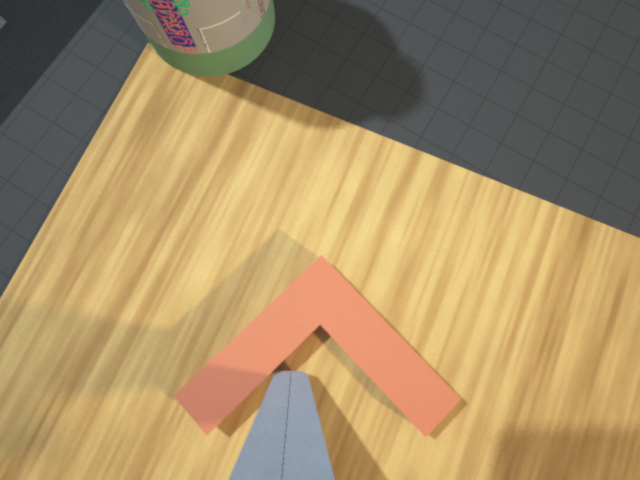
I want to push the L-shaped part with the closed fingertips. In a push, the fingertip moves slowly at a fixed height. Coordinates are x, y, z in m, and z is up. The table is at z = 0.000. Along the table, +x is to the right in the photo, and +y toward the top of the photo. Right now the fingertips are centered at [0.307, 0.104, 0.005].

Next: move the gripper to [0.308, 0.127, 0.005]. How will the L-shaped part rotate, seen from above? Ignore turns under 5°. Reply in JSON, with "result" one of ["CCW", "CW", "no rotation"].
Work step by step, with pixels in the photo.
The push goes from [291, 374] to [294, 309].
In the photo, it goes mostly up.
The center of mass is at [318, 348].
The push's line passes left of the center of mass.
Pushing up, left of the center of mass, turns it clockwise.
Answer: {"result": "CW"}
